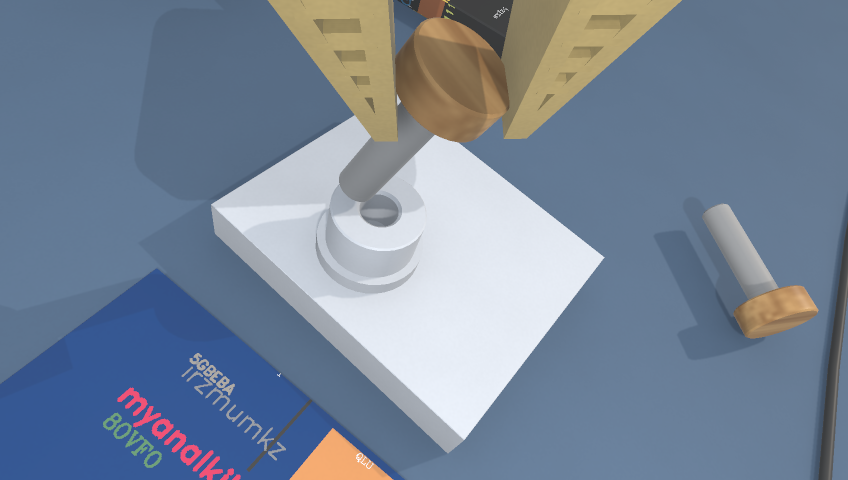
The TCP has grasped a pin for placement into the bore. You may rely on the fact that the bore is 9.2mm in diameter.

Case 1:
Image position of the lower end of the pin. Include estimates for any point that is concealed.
(355, 185)
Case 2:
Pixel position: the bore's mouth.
(379, 208)
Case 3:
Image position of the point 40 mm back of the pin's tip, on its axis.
(460, 72)
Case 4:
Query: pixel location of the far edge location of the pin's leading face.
(359, 173)
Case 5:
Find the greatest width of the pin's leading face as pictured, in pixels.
33 px
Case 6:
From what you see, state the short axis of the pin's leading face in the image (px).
25 px
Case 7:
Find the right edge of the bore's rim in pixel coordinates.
(398, 213)
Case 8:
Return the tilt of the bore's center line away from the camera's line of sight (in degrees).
37 degrees
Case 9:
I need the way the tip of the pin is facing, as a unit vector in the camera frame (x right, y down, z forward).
[-0.54, 0.41, 0.74]
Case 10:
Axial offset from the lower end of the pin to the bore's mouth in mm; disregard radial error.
3.7 mm
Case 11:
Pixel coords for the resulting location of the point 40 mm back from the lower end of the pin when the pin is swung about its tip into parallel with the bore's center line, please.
(387, 35)
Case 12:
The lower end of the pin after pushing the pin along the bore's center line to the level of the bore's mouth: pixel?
(353, 195)
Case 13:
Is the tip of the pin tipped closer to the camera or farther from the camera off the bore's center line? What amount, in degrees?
farther, 1 degree
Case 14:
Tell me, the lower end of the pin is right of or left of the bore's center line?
left
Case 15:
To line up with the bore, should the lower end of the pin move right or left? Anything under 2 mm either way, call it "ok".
right
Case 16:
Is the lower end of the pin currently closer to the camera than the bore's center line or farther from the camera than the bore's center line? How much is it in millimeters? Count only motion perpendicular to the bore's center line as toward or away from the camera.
farther, 1.6 mm
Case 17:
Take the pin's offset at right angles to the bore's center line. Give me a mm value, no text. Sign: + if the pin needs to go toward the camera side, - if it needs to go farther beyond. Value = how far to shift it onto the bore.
1.6
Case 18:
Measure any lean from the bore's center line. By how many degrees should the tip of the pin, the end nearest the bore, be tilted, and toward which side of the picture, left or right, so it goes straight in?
19° to the right
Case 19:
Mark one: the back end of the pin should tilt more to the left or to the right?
left
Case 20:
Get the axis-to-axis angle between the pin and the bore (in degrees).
20 degrees
